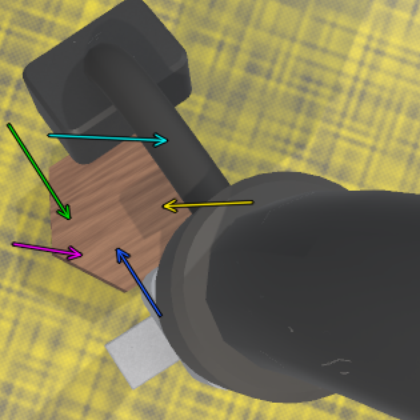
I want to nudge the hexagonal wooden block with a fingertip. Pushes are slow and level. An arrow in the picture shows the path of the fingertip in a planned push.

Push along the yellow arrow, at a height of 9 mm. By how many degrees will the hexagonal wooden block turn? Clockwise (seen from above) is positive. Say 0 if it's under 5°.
0
